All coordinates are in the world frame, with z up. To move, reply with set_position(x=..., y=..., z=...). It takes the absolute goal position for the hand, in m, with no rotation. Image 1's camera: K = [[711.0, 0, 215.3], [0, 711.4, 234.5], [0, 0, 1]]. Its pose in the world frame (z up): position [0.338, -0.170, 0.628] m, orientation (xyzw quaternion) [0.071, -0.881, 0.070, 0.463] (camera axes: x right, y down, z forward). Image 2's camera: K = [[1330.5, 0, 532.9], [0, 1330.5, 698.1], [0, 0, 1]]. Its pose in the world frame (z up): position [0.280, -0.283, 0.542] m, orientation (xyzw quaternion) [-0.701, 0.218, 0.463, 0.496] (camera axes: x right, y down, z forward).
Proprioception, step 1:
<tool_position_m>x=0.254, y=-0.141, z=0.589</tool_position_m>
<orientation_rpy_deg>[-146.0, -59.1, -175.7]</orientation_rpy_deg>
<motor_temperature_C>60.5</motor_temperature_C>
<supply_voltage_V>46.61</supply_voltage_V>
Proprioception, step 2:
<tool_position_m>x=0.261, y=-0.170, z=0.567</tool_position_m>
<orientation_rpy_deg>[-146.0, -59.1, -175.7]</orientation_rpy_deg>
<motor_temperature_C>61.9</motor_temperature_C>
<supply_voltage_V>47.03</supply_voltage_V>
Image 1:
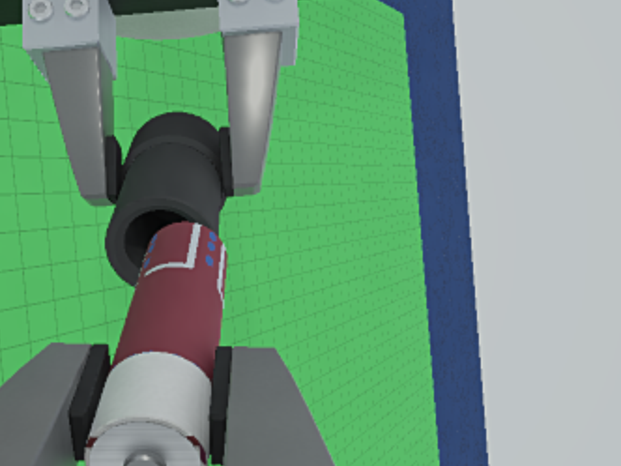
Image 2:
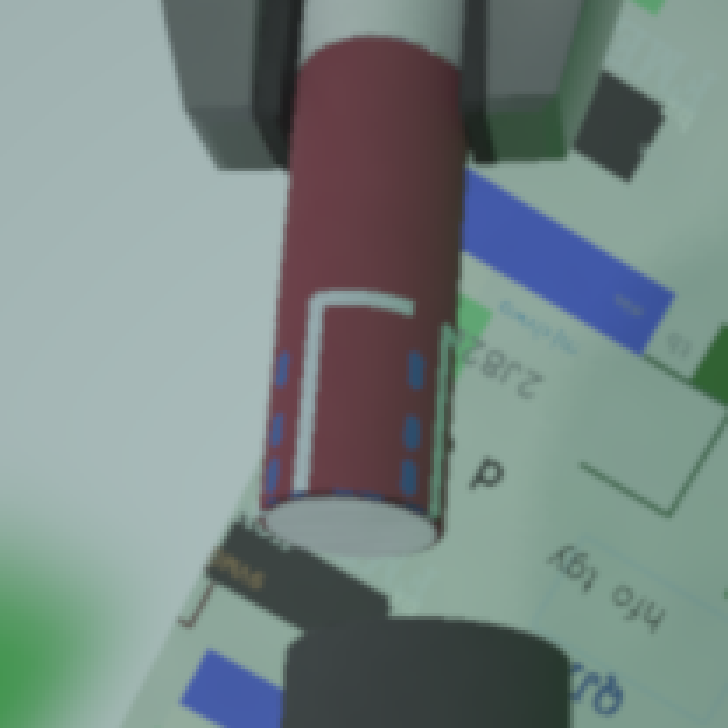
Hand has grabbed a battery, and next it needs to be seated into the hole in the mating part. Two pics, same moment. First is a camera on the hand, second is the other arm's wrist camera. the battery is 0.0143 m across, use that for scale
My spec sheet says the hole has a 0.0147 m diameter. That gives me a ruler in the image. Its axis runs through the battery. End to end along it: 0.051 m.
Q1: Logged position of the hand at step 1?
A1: x=0.254, y=-0.141, z=0.589
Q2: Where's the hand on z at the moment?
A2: 0.567
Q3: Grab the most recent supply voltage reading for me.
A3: 47.03 V
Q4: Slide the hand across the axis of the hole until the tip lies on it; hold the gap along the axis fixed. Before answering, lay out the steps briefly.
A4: Now at x=0.261, y=-0.170, z=0.567
Move by x=0.001, y=0.003, z=-0.006
x: 0.261 + 0.001 = 0.262
y: -0.170 + 0.003 = -0.167
z: 0.567 - 0.006 = 0.561
Final answer: set_position(x=0.262, y=-0.167, z=0.561)
